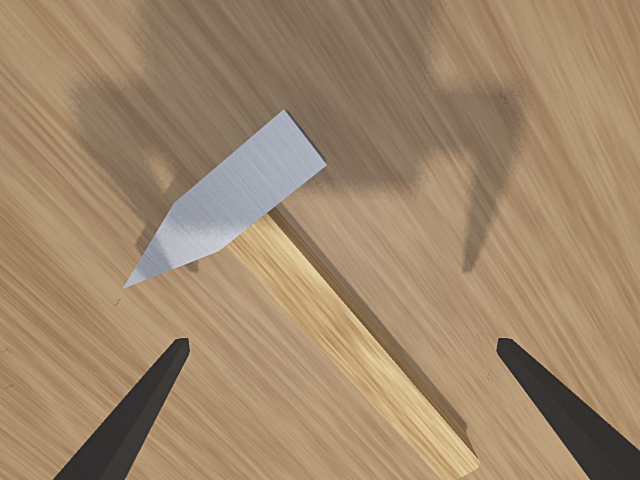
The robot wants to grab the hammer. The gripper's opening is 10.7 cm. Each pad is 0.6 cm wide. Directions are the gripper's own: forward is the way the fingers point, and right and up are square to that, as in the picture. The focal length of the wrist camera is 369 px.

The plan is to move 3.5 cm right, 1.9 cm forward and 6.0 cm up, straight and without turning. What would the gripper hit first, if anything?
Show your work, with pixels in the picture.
Path of the gripper's tip: (344, 344) to (445, 163)
Height above the table: 3.5 cm to 1.6 cm
After 5.0 cm, a finger hits the hammer at (260, 218).
Answer: The hammer

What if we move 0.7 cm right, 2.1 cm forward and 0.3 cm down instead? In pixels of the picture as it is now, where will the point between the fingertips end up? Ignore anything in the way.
(357, 319)

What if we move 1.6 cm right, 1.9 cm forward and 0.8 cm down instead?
(380, 335)

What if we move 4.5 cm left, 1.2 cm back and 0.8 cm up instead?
(200, 345)

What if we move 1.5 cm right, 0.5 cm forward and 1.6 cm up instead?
(387, 295)
